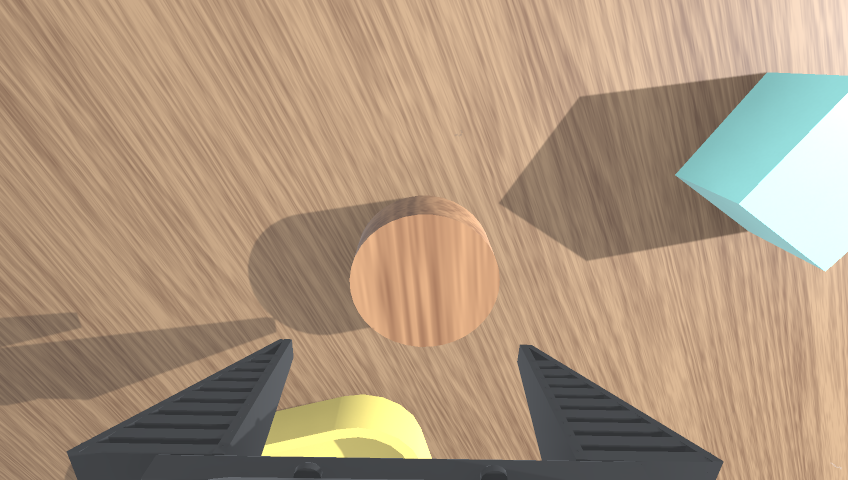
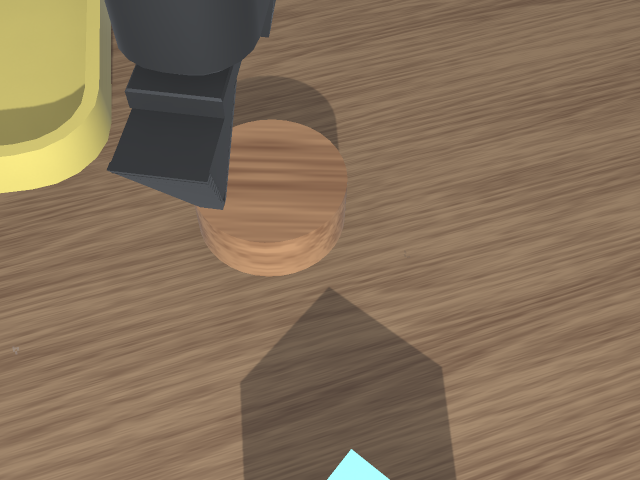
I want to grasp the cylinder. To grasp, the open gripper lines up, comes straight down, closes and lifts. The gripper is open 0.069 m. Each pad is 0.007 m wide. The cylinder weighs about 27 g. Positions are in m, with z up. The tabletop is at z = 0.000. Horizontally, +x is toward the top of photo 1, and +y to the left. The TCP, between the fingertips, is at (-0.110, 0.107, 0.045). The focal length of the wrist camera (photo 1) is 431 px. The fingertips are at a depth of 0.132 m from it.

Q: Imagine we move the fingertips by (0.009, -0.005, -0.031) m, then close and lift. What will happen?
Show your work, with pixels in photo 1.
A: Open fingertips: (325, 273) and (514, 278)
Their height above the table: 0.014 m
Way in: clear.
The fingers overlap it by 0.007 m from their tips.
Width at the pads: 0.051 m
Once gripped, the pads press on it head-on.
Weight: about 27 g
Center of mass: (424, 271), 0.000 m horizontally from the middle of where it's gripped
The pads can hold that.
Answer: It's held firmly, and lifts cleanly.
